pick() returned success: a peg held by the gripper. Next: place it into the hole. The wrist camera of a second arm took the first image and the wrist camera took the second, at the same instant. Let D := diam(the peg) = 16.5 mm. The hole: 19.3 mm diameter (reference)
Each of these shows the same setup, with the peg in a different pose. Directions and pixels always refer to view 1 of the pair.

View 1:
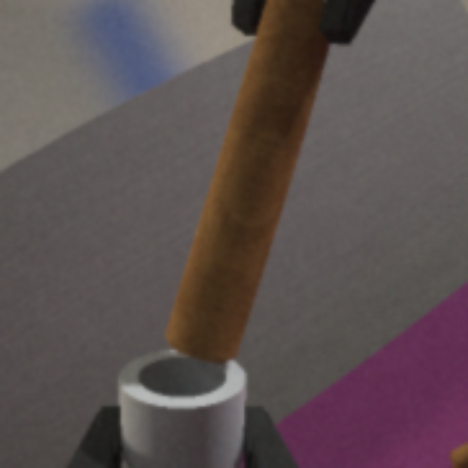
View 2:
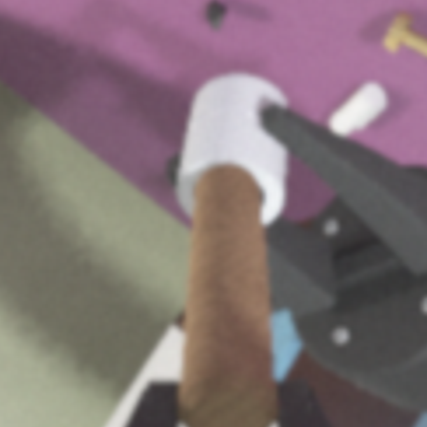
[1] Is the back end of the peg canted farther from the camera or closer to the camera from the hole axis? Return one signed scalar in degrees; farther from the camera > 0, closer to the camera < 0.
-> 13

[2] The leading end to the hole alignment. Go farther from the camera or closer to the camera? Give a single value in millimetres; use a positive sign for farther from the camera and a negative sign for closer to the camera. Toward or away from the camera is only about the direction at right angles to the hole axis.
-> -5

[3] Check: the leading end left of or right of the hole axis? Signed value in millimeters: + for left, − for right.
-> -3

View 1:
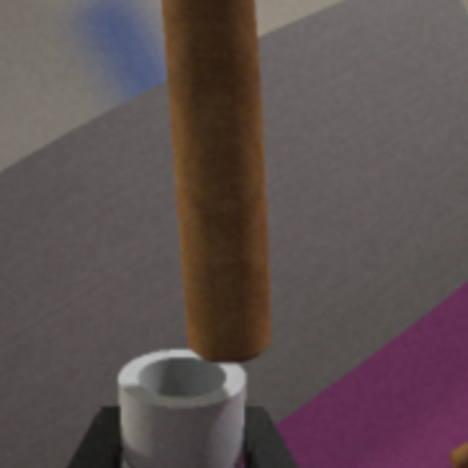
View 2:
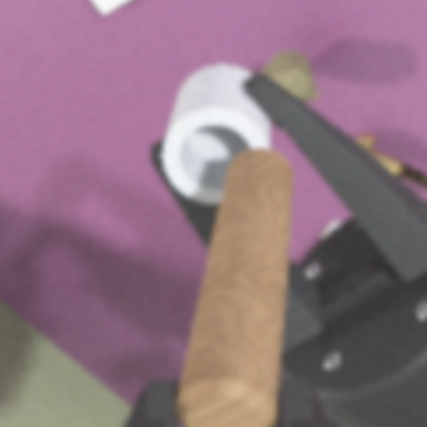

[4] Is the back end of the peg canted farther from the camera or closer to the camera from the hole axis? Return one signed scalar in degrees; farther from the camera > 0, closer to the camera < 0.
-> 0

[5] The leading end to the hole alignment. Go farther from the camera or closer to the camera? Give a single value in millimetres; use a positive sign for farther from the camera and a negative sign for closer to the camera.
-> 6

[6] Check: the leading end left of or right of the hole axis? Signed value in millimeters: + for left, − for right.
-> -10

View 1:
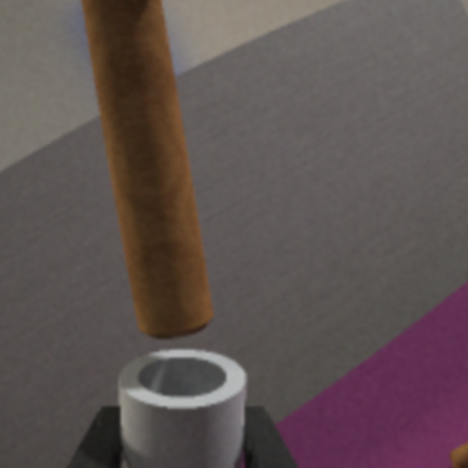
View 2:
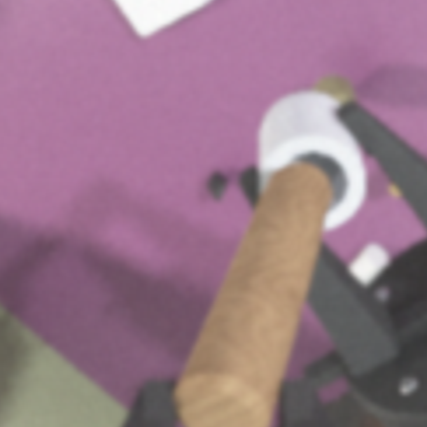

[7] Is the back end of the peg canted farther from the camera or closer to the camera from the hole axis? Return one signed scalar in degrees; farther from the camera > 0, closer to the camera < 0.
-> 6

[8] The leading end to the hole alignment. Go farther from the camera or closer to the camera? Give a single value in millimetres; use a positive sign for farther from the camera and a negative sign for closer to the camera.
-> -5

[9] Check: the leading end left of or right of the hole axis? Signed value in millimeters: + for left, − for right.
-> 1

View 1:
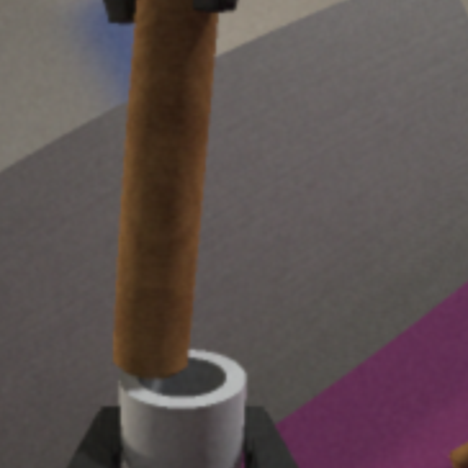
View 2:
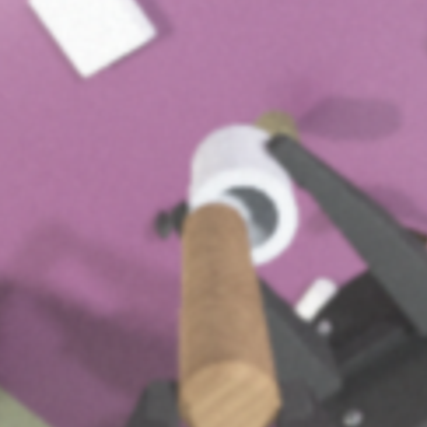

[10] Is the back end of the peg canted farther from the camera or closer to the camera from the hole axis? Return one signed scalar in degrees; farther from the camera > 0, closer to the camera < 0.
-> 4

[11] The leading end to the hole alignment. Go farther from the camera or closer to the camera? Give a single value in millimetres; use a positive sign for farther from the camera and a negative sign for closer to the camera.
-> -3

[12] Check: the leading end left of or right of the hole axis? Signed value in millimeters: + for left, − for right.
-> 7

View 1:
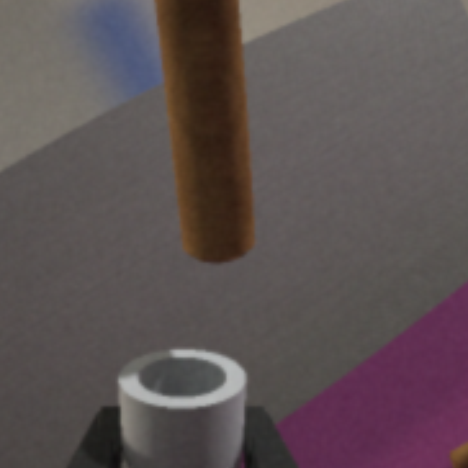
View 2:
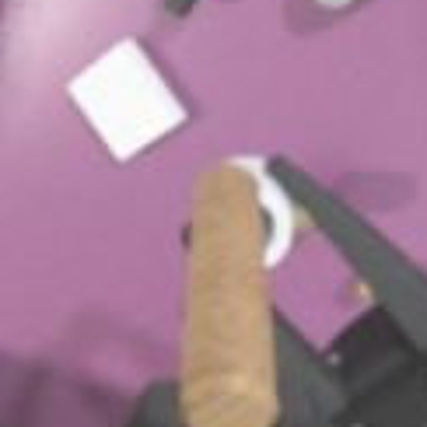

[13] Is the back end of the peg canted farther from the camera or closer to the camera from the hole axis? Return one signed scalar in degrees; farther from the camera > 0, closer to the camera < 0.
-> -11

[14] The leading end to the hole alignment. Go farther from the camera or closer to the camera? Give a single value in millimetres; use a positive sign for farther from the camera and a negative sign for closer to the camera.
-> -16

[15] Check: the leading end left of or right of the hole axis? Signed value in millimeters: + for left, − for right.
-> -8
